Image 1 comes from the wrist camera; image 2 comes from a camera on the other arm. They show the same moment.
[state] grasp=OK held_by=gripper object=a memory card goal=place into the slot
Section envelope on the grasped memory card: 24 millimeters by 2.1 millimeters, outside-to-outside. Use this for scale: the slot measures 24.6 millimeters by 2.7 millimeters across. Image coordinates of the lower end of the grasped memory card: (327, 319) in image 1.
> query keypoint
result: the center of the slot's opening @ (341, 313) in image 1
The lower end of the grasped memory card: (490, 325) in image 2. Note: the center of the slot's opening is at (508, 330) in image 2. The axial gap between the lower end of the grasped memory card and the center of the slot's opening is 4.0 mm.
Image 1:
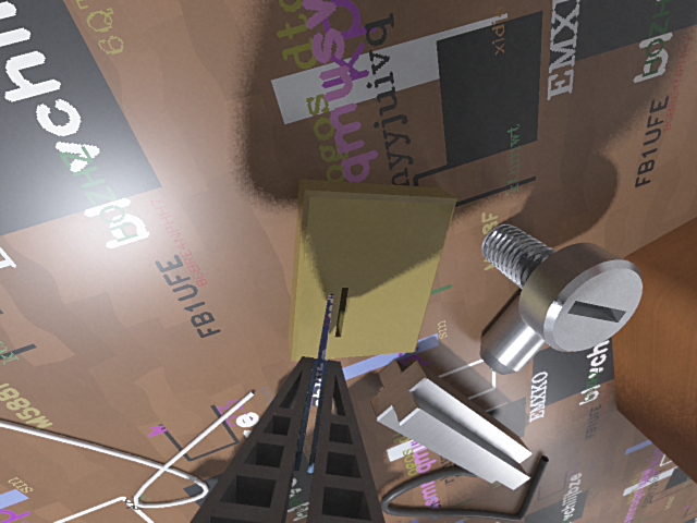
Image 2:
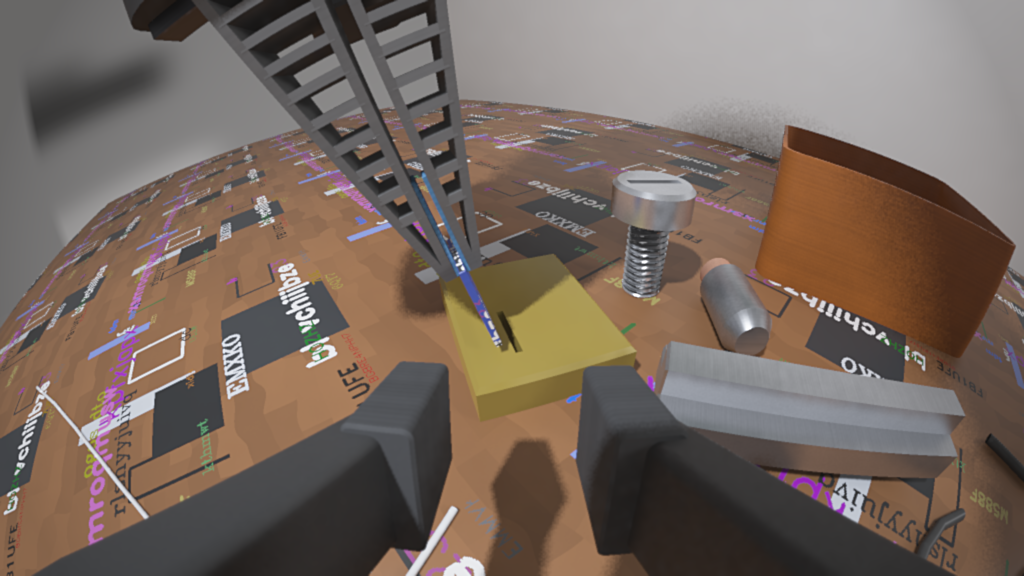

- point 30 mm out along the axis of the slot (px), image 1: (361, 366)
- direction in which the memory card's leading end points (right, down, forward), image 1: [0.04, -0.43, 0.90]
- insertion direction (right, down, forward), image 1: [-0.24, -0.47, 0.85]
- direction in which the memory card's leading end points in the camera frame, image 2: [0.31, 0.75, 0.58]
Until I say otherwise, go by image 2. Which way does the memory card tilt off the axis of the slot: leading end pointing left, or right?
right
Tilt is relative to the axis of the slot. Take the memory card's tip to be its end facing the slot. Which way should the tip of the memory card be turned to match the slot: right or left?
Left
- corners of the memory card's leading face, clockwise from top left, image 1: (328, 293), (334, 293), (327, 344), (322, 343)
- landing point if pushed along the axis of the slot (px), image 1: (325, 313)
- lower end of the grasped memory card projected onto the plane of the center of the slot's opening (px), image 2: (491, 333)
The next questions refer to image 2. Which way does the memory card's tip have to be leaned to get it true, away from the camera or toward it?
Toward
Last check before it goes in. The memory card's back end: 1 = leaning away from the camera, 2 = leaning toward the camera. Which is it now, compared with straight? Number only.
2
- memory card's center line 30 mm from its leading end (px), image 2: (457, 258)
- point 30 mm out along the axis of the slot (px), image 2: (504, 258)
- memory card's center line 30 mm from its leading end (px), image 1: (318, 374)
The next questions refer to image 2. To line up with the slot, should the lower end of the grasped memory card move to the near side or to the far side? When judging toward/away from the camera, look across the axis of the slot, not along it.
far side
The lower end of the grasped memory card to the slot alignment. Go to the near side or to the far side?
far side
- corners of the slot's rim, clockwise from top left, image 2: (496, 312), (502, 310), (523, 351), (515, 353)
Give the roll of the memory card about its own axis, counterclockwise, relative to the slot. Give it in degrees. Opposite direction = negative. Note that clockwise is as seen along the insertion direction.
0
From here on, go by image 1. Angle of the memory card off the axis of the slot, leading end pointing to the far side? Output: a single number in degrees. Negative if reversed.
7
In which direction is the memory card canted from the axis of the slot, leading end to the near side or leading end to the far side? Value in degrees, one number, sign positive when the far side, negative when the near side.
7
